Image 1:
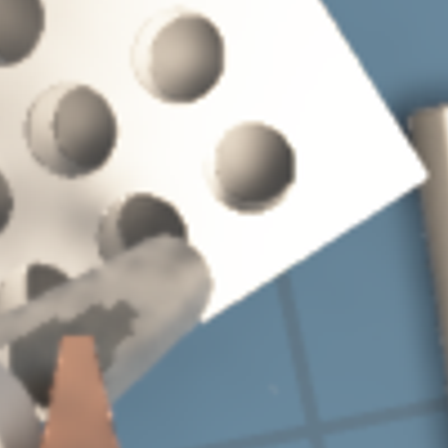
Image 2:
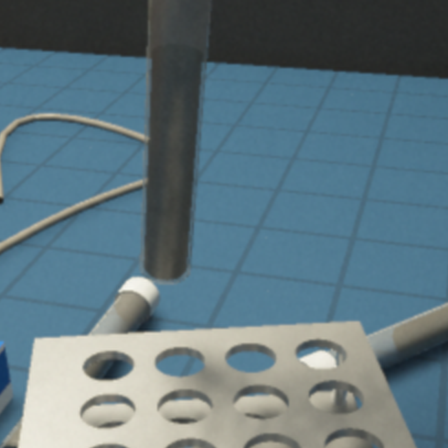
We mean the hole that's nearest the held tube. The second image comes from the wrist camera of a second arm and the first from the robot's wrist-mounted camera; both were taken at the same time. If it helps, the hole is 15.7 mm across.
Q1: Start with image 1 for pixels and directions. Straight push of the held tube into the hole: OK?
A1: No. Swing the held tube's tail end 5.4 deg to the right, pivoting on its tip. Shift the held tube 6 mm to the left and 4 mm toward the top of the picture. Then guide it straight in.
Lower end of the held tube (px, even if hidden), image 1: [167, 284]
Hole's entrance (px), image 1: [143, 239]
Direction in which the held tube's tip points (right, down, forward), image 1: [0.18, -0.22, 0.96]
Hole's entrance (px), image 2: [180, 361]
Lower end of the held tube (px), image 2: [165, 272]
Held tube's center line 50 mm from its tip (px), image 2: [174, 104]
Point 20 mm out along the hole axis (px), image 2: [178, 304]
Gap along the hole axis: 27 mm
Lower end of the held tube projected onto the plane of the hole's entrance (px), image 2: [168, 349]
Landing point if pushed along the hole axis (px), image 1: [181, 263]
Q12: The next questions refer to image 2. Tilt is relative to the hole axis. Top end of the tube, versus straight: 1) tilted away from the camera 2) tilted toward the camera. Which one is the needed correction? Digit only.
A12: 1
